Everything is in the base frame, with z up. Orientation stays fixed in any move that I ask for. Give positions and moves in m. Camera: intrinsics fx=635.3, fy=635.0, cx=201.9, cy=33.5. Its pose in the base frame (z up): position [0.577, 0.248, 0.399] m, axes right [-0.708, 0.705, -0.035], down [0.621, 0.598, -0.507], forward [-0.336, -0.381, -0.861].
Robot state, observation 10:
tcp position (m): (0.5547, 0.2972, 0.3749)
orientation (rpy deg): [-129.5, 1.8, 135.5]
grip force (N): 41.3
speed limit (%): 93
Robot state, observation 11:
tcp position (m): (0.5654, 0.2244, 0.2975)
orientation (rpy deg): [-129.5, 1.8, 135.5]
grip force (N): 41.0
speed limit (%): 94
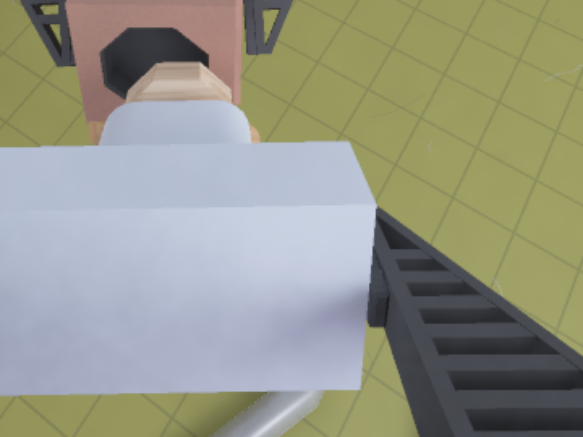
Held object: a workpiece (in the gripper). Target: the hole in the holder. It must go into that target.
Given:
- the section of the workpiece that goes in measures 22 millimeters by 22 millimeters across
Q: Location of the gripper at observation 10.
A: (0.5547, 0.2972, 0.3749)
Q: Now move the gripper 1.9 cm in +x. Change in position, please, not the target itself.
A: (0.0190, 0.0000, 0.0000)
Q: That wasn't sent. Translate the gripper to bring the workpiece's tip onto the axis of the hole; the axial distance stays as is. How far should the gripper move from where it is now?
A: (0.0026, -0.0056, 0.0047)
